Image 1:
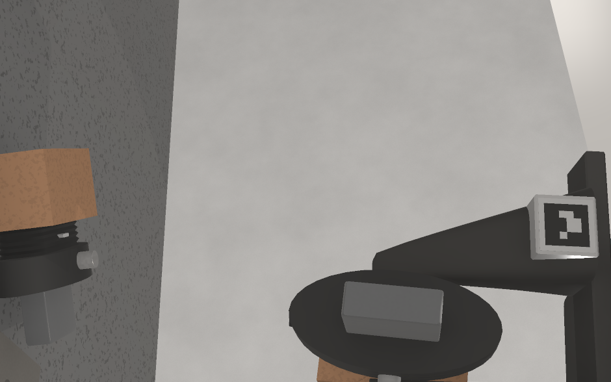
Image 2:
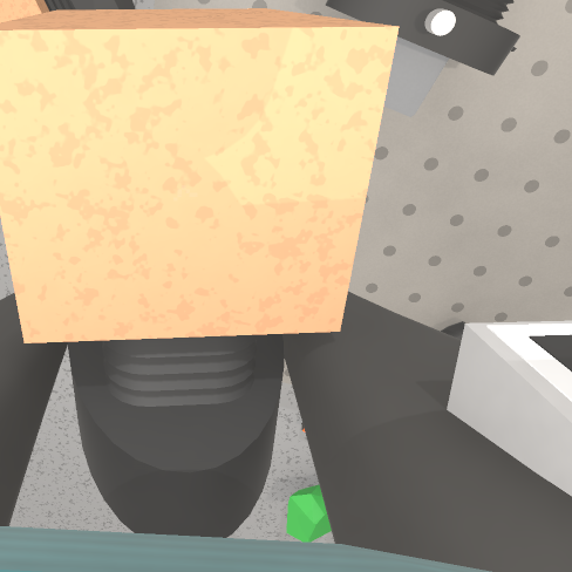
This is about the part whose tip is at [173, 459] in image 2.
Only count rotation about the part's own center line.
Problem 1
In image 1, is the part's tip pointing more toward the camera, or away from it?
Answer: Toward

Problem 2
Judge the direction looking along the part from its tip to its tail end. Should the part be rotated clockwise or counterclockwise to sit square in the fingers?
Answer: Counterclockwise
